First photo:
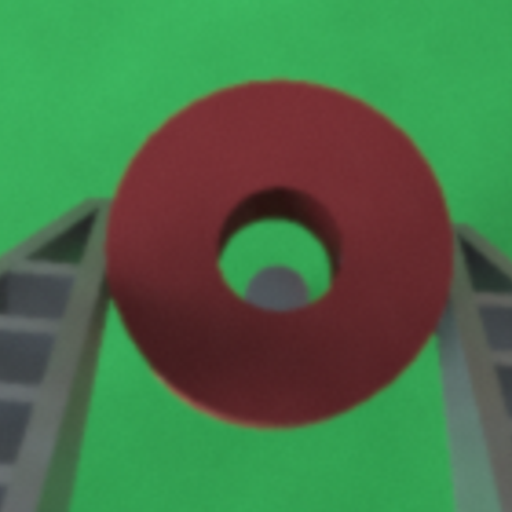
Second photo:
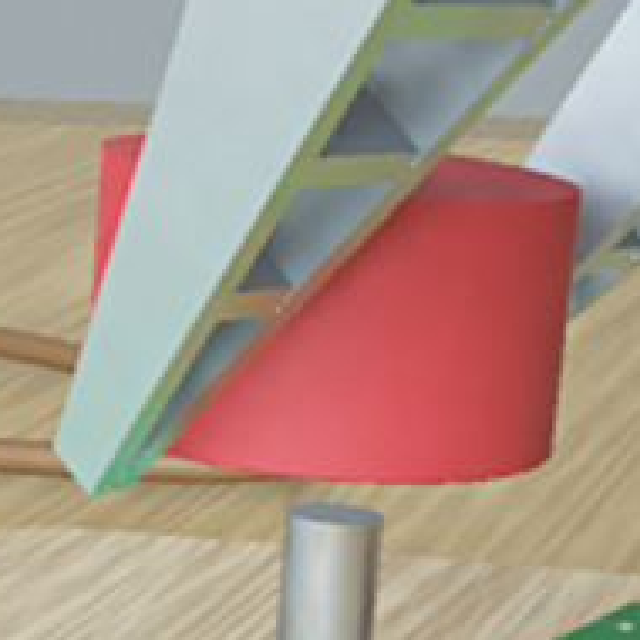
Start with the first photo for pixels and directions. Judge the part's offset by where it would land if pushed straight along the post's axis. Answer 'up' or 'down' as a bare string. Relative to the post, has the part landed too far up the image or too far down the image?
up
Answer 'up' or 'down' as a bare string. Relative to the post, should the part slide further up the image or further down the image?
down
